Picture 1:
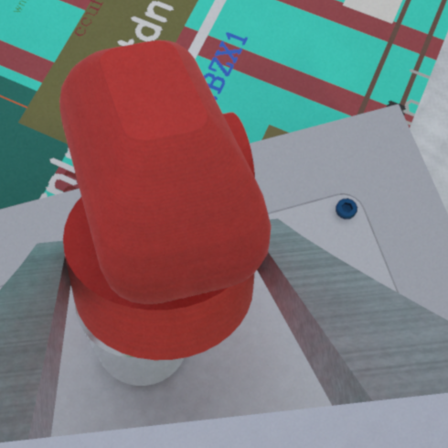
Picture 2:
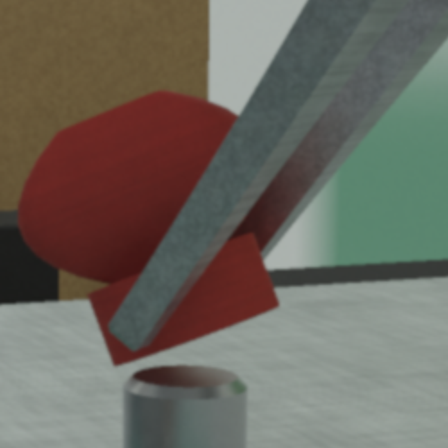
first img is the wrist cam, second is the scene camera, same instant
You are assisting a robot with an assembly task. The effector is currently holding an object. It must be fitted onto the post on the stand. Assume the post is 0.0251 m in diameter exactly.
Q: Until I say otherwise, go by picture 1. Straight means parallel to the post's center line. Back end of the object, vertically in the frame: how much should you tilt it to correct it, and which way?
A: 23°, down
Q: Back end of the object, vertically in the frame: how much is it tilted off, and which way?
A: 23°, up
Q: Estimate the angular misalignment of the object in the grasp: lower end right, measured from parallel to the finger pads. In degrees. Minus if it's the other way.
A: 0
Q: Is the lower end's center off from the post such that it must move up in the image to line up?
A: No
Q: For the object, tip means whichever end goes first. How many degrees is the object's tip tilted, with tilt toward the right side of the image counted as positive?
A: 2°
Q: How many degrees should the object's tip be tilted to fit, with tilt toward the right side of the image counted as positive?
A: -2°
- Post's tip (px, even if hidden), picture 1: (133, 295)
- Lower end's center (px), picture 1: (163, 283)
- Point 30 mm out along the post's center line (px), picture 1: (125, 252)
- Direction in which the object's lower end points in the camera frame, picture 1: [0.05, 0.69, 0.72]
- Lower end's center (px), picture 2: (196, 336)
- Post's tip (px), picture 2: (185, 375)
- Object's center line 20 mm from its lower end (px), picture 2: (162, 244)
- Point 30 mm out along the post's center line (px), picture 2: (186, 228)
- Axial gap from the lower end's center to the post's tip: 7.0 mm
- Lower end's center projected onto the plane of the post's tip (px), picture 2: (196, 370)
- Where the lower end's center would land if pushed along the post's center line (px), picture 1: (163, 291)
